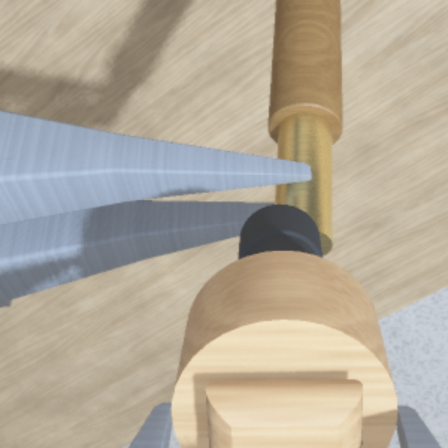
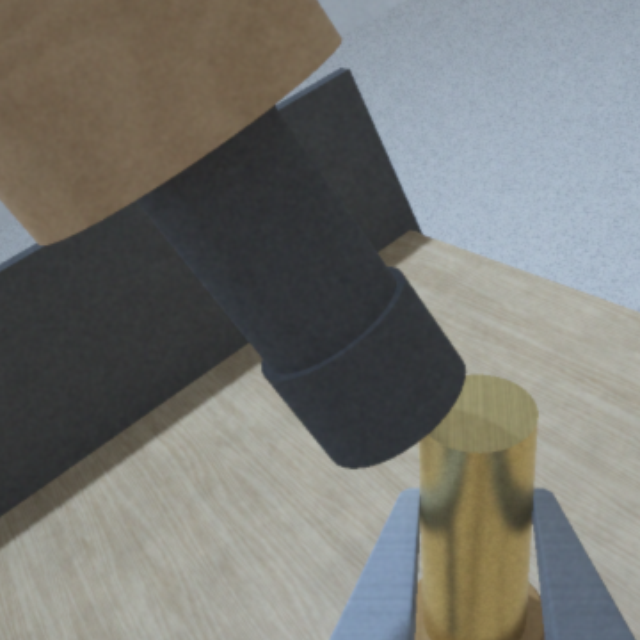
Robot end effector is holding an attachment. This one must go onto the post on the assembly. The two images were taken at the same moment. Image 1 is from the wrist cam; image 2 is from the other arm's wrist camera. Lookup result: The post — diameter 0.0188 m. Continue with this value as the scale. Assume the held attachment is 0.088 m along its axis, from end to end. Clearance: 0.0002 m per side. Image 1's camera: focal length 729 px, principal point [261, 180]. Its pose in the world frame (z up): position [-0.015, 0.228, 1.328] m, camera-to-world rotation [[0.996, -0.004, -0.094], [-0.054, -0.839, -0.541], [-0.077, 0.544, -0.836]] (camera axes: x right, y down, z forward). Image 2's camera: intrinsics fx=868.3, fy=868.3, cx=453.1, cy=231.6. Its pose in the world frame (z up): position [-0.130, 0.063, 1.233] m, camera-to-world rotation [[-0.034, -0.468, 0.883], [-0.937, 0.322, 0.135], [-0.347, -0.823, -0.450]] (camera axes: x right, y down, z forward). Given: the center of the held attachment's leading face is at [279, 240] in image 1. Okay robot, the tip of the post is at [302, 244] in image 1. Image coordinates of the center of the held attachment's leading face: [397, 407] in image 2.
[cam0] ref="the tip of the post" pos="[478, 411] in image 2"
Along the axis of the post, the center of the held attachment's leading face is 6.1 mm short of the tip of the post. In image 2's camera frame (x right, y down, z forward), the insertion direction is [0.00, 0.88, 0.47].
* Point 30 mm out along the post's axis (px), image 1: [300, 333]
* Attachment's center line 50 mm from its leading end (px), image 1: [282, 339]
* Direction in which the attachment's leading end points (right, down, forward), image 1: [0.01, -0.38, 0.92]
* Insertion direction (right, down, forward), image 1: [0.05, -0.80, 0.60]
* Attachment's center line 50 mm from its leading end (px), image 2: [185, 124]
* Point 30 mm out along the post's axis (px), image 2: [480, 242]
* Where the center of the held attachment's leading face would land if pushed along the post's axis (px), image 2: [398, 439]
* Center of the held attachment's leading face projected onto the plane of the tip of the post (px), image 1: [280, 223]
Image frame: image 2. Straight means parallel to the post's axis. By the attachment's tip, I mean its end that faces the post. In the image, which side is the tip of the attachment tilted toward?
Right
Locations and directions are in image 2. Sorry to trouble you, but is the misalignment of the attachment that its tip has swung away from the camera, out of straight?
No
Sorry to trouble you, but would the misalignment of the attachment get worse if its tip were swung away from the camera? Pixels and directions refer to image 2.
No
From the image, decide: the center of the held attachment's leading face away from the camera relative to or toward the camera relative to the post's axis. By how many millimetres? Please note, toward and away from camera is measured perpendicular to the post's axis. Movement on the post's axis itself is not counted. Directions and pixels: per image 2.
Toward, 6.3 mm
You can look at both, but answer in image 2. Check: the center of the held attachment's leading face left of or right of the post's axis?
Left
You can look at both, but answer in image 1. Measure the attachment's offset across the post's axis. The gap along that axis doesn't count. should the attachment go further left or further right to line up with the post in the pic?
further right
